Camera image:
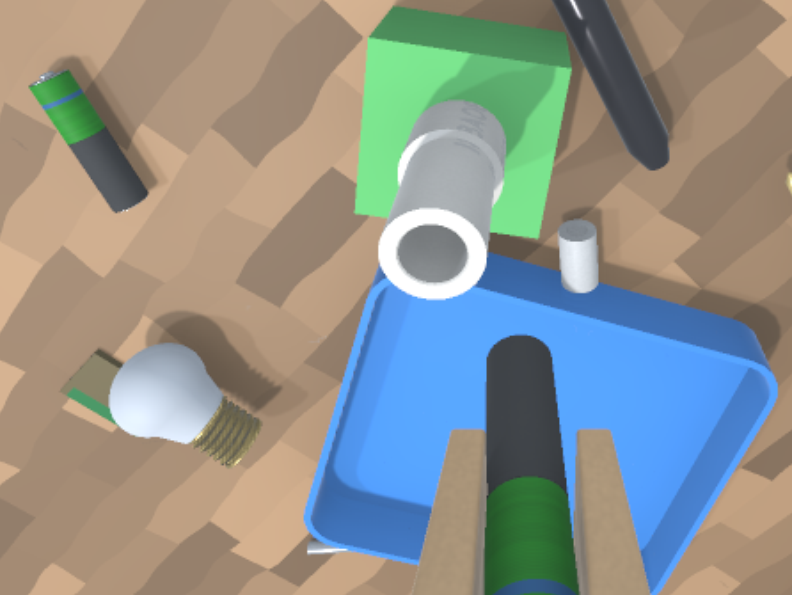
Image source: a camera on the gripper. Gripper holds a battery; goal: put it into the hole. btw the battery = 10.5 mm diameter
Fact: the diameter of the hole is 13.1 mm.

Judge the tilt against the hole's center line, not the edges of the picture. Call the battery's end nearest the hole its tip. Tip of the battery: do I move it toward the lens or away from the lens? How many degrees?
Toward the lens, 2°
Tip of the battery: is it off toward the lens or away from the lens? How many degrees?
Away from the lens, 2°
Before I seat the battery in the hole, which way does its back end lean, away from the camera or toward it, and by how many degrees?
Toward the camera, by 2 degrees.
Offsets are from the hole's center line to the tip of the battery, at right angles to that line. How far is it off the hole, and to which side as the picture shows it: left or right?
17.0 mm to the right
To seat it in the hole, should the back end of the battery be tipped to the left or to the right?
left
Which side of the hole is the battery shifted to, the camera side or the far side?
The far side, 2.6 mm.
